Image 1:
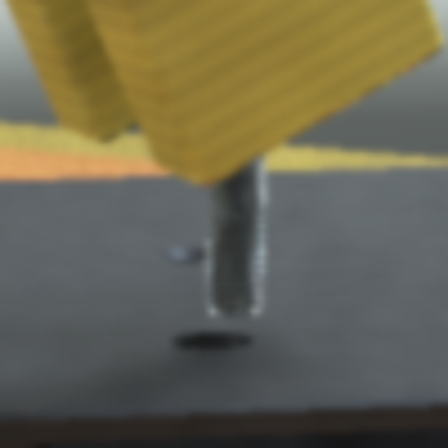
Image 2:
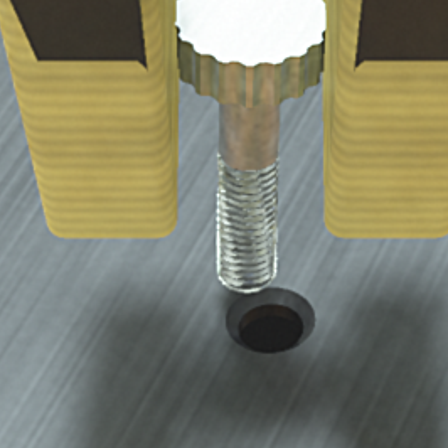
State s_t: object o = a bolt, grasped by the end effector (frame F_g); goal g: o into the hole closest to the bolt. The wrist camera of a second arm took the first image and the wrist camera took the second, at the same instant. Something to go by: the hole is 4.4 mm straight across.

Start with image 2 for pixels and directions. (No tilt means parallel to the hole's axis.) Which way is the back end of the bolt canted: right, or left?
It's canted right.
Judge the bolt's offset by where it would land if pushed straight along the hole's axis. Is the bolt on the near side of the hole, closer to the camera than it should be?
No
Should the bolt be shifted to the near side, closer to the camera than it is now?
Yes
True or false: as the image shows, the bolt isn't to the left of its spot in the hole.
False
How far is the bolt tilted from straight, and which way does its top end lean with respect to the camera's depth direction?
1.6 degrees, top end away from the camera
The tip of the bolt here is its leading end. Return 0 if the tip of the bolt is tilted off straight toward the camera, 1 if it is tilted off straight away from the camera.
0
